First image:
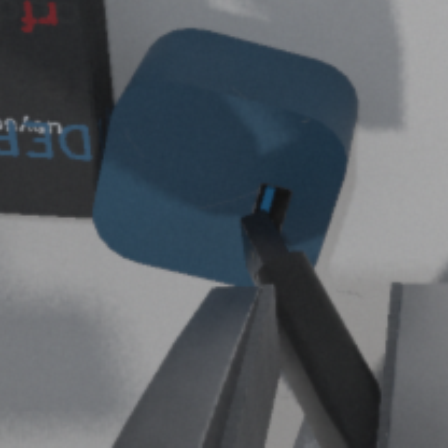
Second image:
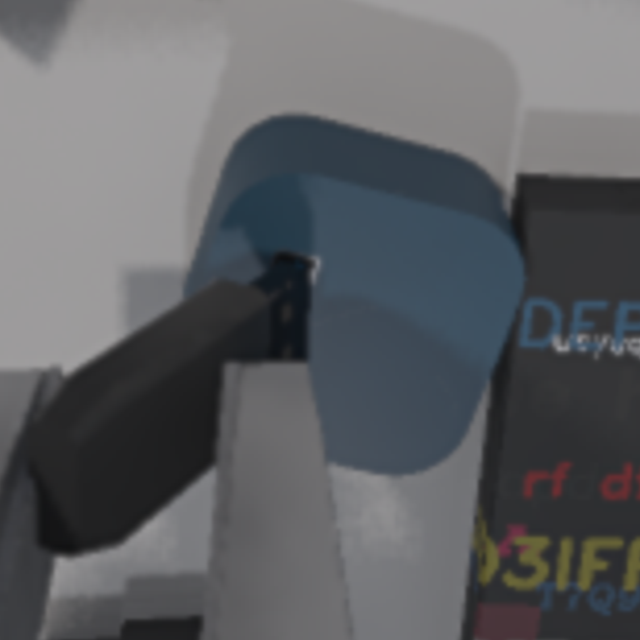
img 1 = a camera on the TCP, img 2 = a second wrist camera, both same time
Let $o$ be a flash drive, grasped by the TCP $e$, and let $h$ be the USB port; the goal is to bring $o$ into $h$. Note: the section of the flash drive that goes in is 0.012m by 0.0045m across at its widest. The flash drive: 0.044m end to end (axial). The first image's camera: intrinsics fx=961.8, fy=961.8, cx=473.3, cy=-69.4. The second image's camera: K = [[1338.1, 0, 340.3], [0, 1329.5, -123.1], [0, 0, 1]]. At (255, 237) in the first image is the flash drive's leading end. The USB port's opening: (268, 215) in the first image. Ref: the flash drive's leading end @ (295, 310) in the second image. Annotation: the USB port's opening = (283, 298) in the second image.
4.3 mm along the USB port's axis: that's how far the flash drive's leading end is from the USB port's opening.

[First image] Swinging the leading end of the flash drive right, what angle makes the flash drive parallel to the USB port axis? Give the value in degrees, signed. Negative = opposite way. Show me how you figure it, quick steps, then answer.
Leading end at (255, 237)
30 mm back along its center line: (330, 381)
If it were straight, that would be at (209, 388)
The difference has a component of 115.4 px right
At about 7.08 px/mm, that's 115.4 / 7.08 = 16.3 mm
Its rear end leans asin(16.3 / 30) = 33° that way, so its leading end points left
Final answer: 33

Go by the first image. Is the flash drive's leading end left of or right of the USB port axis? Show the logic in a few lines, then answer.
Leading end at (255, 237), USB port at (268, 215)
Gap along the axis ≈ 4.3 mm
Pushed straight in, it lands at (260, 219)
Its miss has a component of 6.7 px left
Scale that way ≈ 5.91 px/mm
Offset = 6.7 / 5.91 = 1.1 mm
Final answer: left

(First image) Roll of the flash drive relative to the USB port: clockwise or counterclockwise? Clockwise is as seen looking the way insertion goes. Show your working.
Across its leading end, its midline runs from (242, 242) to (267, 231)
Matched to the USB port, that would run from (242, 239) to (267, 234)
So it's rolled about 18° counterclockwise
Final answer: counterclockwise

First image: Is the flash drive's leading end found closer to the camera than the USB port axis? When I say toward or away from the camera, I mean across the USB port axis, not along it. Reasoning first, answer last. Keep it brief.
The first image: leading end at (255, 237), USB port at (268, 215)
The second image: leading end at (295, 310), USB port at (283, 298)
Let g be the gap along the axis, d the offset away from the first image's camera, and s the offset to the right in the first image
s ≈ -1.1 mm
In the first image it looks 3.9 mm out along the axis: 0.67 g + 0.74 d = 3.9
In the second image it looks 1.5 mm out along the axis: 0.55 g - 0.8 d - 0.25 s = 1.5
Solving: g = 4.3 mm, d = 1.4 mm
Final answer: no

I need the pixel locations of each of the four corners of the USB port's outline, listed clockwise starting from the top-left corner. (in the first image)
(261, 183), (291, 190), (274, 246), (246, 239)

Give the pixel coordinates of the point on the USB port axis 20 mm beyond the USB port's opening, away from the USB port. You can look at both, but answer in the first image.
(242, 304)

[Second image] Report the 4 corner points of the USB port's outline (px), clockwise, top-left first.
(278, 250), (317, 260), (288, 345), (249, 335)

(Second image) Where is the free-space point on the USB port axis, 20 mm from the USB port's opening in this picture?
(284, 401)

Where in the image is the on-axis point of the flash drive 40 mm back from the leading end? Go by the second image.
(78, 471)

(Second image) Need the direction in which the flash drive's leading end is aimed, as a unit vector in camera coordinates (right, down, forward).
[0.49, -0.10, 0.87]

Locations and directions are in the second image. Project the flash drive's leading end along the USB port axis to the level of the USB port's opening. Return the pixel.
(295, 291)

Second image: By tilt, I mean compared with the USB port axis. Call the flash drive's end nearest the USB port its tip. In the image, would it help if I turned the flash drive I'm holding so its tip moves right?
No

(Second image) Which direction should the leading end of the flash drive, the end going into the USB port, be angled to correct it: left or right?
left

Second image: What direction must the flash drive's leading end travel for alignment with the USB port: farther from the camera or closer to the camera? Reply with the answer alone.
farther

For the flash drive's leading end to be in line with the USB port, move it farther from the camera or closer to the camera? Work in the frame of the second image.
farther
